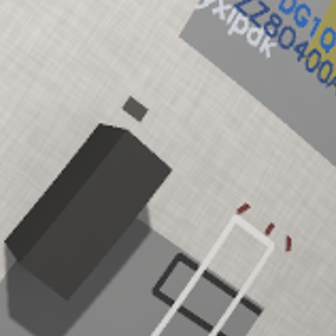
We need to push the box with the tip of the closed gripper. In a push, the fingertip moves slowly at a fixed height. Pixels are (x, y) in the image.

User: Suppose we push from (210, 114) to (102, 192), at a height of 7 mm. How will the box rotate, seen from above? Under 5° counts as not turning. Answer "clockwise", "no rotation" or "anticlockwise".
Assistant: no rotation
